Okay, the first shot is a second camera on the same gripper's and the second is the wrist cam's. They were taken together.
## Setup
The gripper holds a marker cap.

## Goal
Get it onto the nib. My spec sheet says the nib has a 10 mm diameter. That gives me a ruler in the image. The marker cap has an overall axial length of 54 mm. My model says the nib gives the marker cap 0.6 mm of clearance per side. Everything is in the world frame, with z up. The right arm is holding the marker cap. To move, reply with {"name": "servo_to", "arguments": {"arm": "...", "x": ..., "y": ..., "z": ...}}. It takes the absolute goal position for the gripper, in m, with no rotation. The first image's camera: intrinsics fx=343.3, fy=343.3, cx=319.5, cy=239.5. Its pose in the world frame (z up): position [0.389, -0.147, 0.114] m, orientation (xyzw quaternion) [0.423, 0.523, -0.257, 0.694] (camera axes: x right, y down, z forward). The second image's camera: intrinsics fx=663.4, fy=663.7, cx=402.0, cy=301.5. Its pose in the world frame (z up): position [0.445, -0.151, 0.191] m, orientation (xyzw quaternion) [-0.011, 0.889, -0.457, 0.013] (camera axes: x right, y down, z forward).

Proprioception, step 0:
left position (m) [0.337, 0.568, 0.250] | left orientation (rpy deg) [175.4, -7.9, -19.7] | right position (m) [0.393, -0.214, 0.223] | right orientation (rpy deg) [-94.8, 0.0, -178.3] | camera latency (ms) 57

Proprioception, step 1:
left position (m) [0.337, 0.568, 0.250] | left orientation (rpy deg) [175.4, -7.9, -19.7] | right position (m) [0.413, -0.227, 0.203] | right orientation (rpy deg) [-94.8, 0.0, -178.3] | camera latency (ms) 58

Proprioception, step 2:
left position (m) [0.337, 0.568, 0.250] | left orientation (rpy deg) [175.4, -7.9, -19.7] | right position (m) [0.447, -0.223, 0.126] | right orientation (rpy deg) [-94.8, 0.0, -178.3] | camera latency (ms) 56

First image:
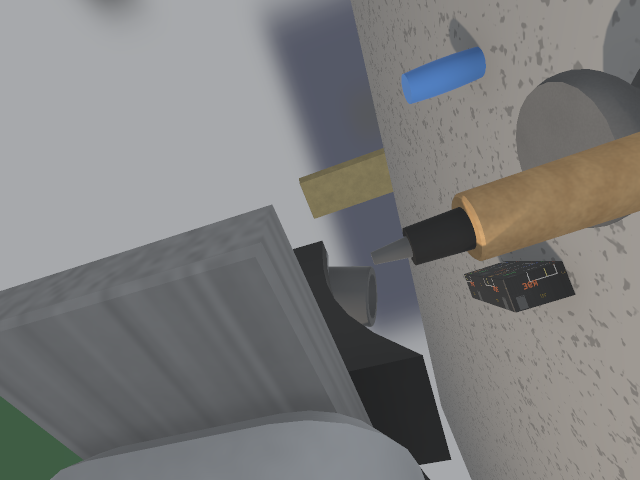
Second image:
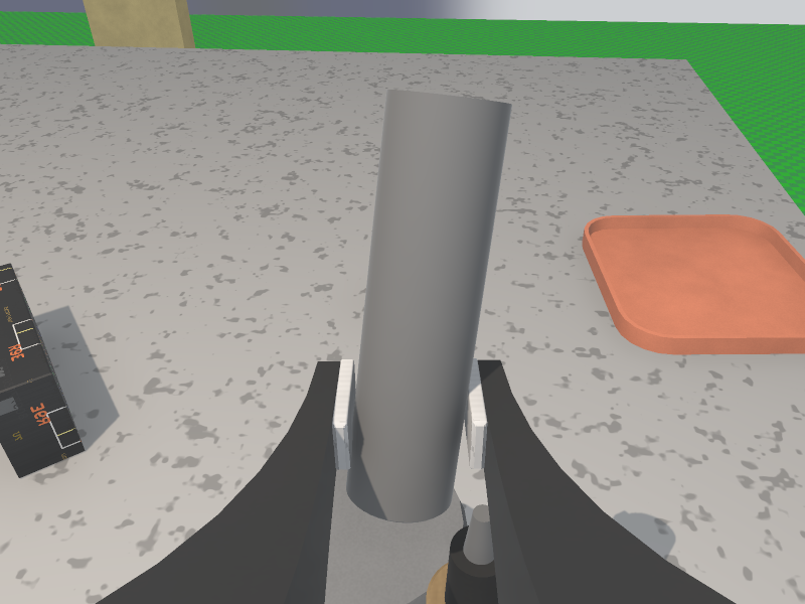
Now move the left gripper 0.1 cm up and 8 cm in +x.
{"name": "servo_to", "arguments": {"arm": "left", "x": 0.417, "y": 0.568, "z": 0.251}}
